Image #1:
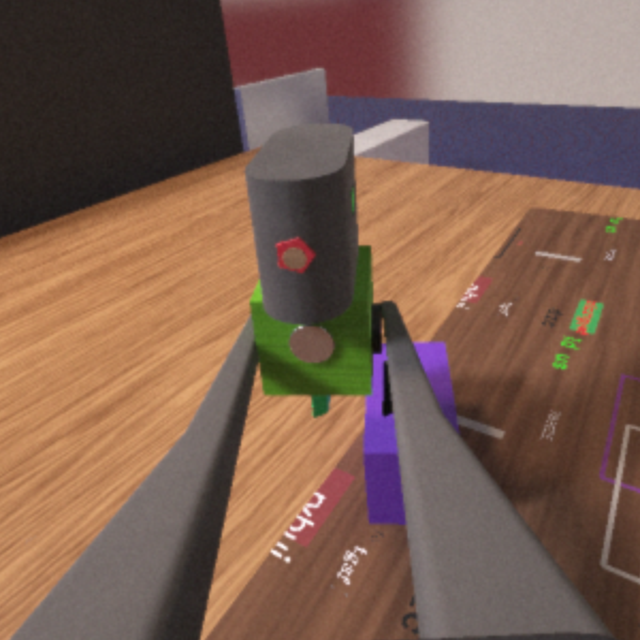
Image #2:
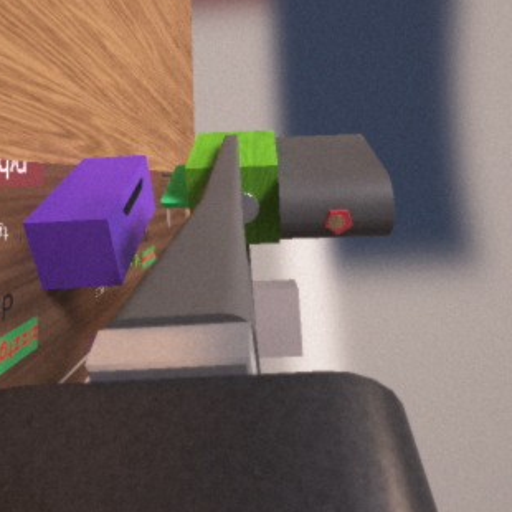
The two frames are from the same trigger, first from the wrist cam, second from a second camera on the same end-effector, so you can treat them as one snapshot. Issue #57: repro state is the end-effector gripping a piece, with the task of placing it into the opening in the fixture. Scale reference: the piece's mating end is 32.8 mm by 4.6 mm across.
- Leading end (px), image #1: (325, 385)
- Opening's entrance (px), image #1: (390, 386)
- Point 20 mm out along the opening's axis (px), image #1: (388, 345)
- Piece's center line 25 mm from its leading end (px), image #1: (320, 322)
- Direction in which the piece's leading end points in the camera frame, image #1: [0.06, 0.90, 0.42]
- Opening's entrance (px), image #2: (134, 196)
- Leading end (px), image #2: (169, 186)
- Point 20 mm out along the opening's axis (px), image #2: (173, 194)
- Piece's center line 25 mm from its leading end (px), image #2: (230, 184)
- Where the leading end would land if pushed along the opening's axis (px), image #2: (105, 190)
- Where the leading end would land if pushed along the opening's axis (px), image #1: (332, 444)
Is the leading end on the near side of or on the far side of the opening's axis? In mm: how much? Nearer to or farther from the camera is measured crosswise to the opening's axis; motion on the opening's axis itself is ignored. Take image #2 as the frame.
37.3 mm to the near side
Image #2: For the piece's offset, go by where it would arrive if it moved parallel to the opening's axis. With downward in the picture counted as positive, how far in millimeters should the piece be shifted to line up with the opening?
+3.5 mm
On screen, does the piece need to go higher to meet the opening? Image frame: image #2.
No
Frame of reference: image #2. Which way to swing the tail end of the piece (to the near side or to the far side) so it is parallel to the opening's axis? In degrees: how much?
0°
